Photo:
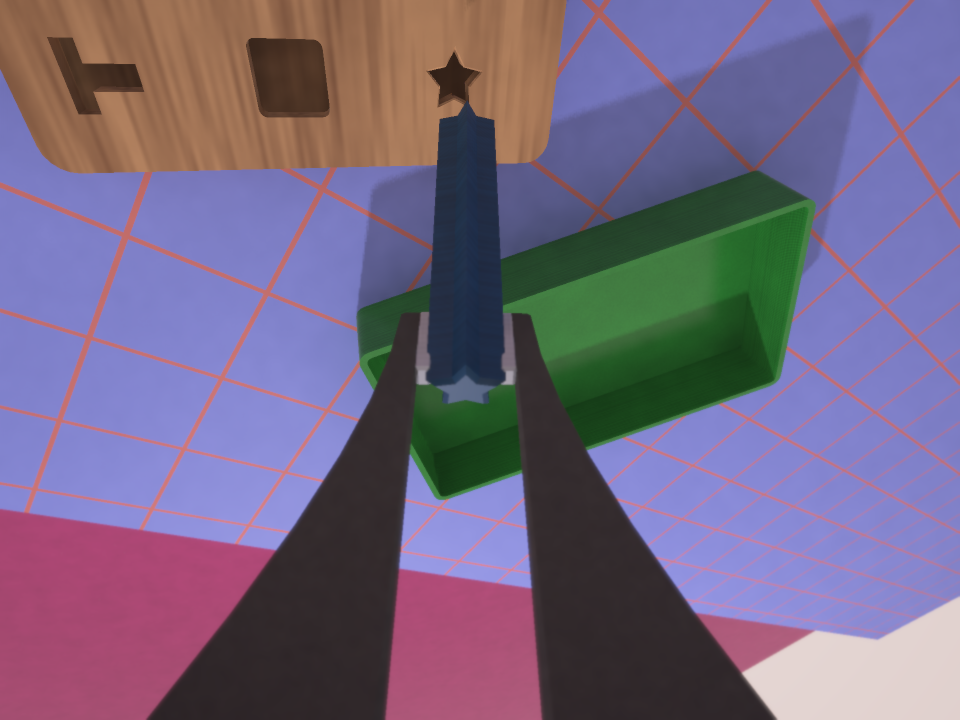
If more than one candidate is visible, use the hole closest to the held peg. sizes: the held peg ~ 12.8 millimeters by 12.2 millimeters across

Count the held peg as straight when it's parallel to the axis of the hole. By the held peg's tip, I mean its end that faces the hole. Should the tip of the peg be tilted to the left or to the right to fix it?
The tip should be tilted to the left.
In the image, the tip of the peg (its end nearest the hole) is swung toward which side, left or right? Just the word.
right
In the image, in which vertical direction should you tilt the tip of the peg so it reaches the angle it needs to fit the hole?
Down
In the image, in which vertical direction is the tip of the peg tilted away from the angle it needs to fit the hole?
Up
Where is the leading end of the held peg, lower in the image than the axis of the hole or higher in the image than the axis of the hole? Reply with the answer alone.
lower
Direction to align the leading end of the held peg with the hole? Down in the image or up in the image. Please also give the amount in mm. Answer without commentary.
6 mm up
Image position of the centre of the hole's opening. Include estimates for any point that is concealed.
(454, 81)
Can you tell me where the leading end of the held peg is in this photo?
(466, 125)
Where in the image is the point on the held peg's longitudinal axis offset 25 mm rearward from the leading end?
(466, 195)
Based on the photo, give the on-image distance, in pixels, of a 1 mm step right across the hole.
3.9
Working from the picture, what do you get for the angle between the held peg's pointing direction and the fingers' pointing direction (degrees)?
13
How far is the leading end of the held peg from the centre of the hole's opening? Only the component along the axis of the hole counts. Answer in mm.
16 mm
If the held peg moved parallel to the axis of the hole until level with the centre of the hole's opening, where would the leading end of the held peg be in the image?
(454, 107)
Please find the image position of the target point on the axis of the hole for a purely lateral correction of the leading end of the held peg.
(467, 97)
